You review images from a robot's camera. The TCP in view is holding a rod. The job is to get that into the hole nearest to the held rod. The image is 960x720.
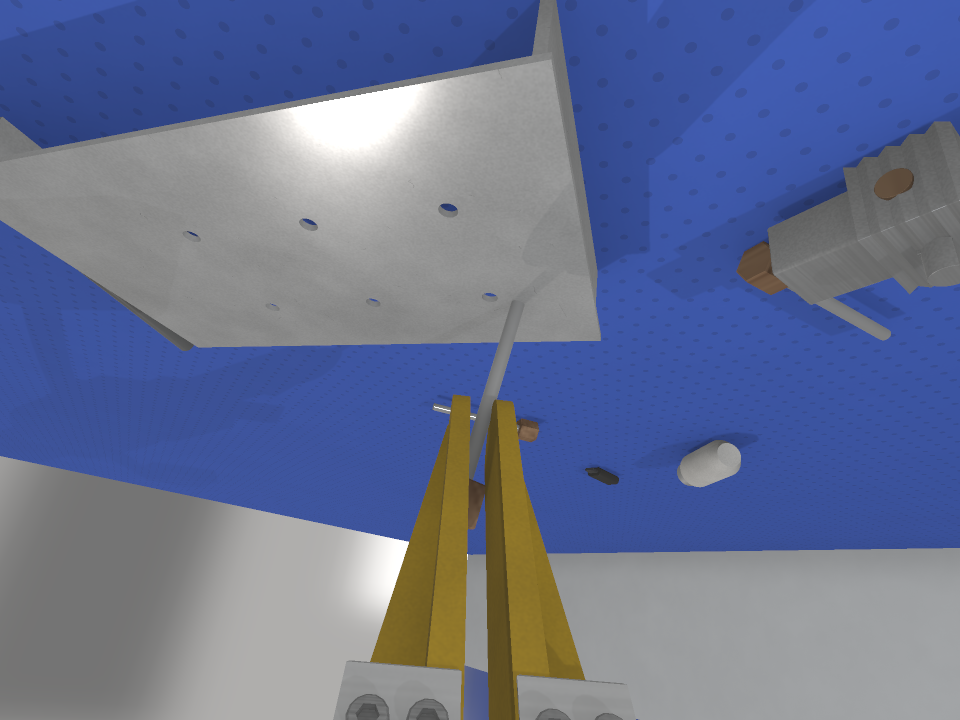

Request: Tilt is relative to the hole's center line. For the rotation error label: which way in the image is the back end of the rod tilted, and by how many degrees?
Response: Left, 9°
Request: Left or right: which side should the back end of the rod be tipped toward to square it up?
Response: Right
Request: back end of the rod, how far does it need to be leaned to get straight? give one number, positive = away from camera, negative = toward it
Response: -6°
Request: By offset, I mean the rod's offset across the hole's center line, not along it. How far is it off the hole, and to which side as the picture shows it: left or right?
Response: 9.4 mm to the right
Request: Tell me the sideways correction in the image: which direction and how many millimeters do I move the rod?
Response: Left, 9.4 mm
